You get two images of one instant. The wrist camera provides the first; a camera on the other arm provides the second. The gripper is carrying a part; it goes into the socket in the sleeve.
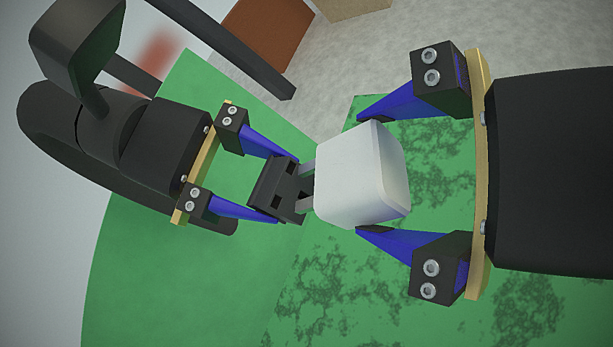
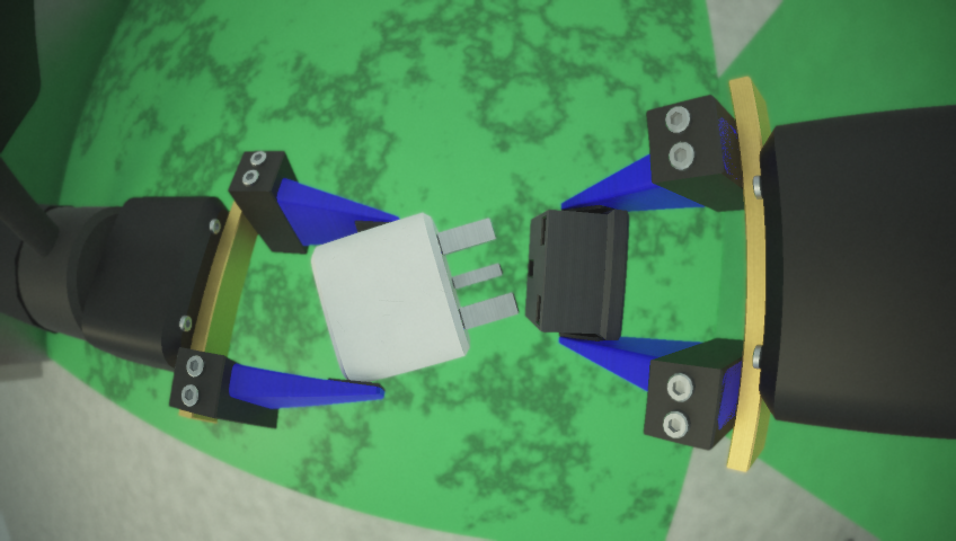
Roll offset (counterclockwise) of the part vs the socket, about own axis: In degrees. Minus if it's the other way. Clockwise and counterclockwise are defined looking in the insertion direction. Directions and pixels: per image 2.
+6

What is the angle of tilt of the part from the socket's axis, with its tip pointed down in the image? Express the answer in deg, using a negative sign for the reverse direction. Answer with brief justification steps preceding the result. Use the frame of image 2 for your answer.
Tip at (502, 267)
50 mm back along its center line: (350, 312)
If it were straight, that would be at (343, 258)
The difference has a component of 53.7 px down in the image
At about 3.16 px/mm, that's 53.7 / 3.16 = 17.0 mm
Its tail end leans asin(17.0 / 50) = 20° that way, so its tip points up in the image
=> -20

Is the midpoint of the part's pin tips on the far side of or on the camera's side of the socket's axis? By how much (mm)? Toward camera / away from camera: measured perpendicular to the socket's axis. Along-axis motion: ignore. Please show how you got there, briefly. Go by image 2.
Image 2: tip at (502, 267), socket at (534, 269)
Image 1: tip at (310, 195), socket at (295, 191)
Let g be the gap along the axis, d the offset away from image 2's camera, and s the offset downward in image 2
s ≈ 0.2 mm
In image 2 it looks 9.9 mm out along the axis: 0.98 g + 0.18 d = 9.9
In image 1 it looks 8.6 mm out along the axis: 0.6 g + 0.75 d + 0.28 s = 8.6
Solving: g = 9.4 mm, d = 3.9 mm
=> 3.9 mm to the far side
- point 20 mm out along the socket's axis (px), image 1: (318, 193)
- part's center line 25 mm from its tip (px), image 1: (345, 182)
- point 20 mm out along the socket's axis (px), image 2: (468, 265)
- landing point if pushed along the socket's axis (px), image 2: (532, 269)
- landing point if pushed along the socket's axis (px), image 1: (300, 194)
